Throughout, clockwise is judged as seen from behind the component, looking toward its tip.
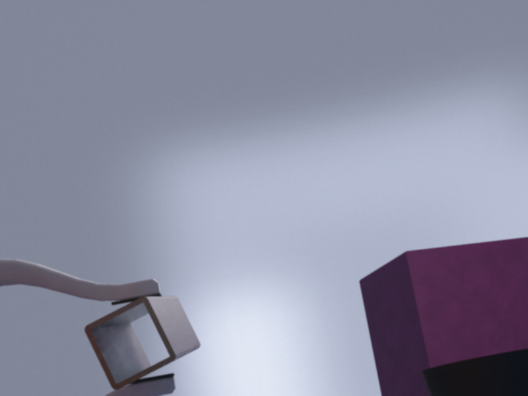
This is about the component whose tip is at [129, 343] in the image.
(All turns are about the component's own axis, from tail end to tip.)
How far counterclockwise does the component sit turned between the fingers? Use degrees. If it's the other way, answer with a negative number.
-17.0
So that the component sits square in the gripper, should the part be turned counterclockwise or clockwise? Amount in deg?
counterclockwise, 17.0 degrees
